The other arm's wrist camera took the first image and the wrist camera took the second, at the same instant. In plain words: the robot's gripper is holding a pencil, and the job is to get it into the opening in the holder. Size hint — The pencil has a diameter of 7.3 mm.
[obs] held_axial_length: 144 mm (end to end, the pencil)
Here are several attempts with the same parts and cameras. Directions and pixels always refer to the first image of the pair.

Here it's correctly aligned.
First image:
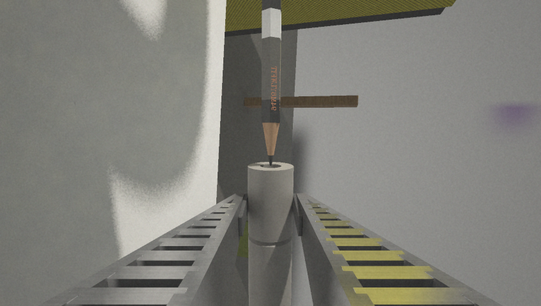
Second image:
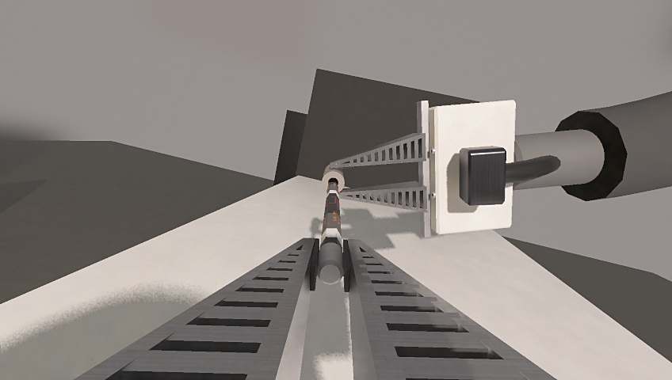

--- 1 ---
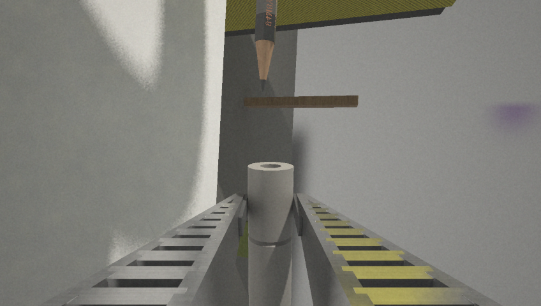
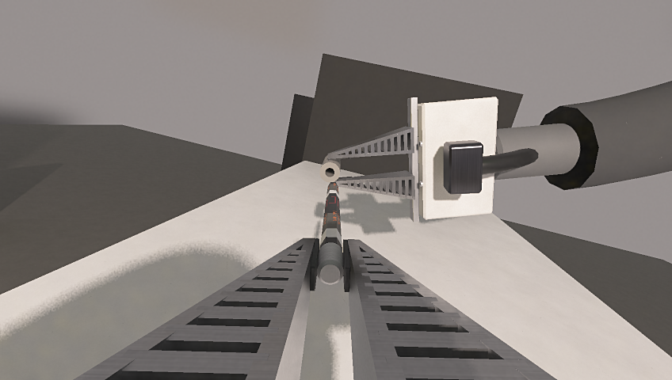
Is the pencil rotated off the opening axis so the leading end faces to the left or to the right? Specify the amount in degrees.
3° left
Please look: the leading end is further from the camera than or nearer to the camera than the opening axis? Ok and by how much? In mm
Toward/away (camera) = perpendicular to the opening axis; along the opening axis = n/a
3.3 mm nearer
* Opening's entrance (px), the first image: x=270, y=165
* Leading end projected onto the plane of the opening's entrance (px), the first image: x=262, y=167

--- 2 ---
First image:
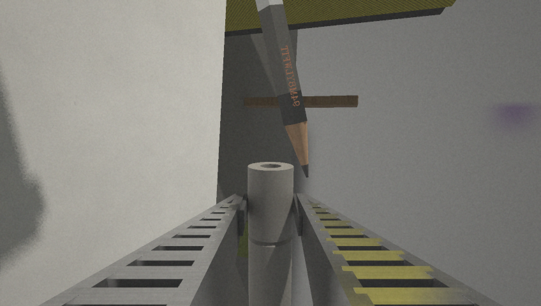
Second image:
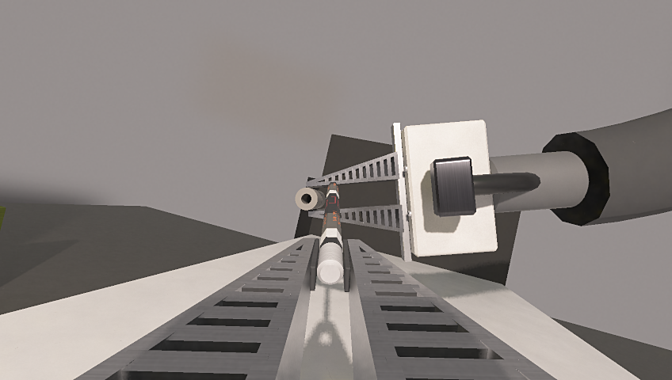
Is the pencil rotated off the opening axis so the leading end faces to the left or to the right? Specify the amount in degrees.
13° right
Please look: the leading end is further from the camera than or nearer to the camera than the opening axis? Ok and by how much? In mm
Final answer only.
20.5 mm nearer
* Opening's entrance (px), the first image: x=270, y=165
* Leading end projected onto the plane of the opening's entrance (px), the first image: x=307, y=180

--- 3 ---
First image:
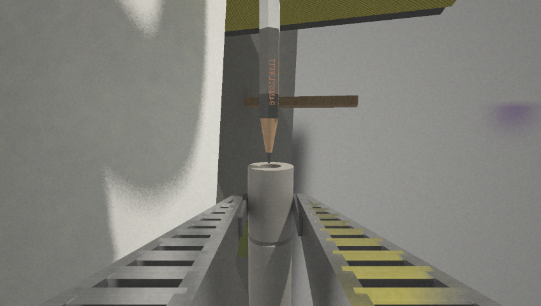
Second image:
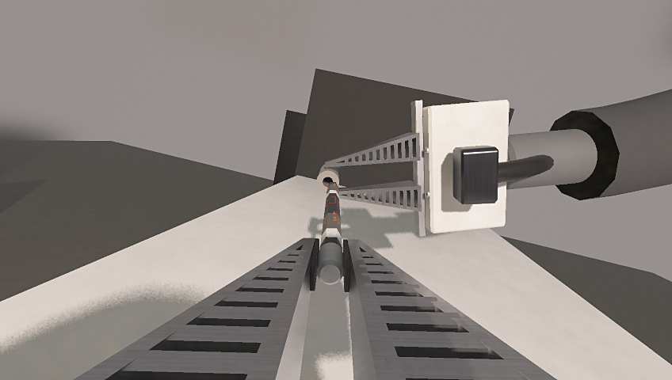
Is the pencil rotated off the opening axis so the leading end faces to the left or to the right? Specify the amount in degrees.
0°
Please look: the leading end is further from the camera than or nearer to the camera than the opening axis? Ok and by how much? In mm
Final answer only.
4.0 mm nearer
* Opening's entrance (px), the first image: x=270, y=165
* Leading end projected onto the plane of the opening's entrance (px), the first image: x=268, y=167

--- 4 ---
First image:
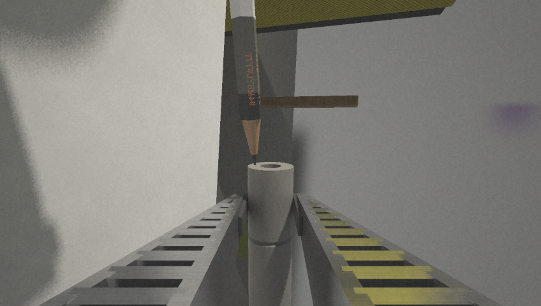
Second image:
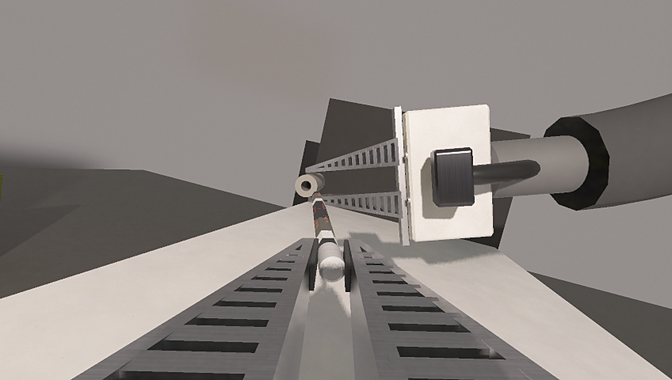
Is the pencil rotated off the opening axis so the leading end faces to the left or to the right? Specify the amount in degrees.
4° right
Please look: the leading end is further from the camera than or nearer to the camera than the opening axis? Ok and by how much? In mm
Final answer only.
7.3 mm nearer
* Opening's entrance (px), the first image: x=270, y=165
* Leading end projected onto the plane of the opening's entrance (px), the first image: x=254, y=169
